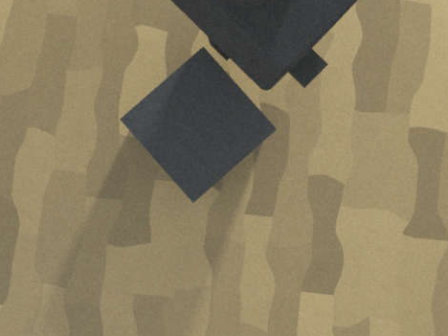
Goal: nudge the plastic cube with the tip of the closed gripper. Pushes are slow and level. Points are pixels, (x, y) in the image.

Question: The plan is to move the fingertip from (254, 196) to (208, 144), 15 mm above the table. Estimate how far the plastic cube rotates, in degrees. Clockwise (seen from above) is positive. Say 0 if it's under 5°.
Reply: 0
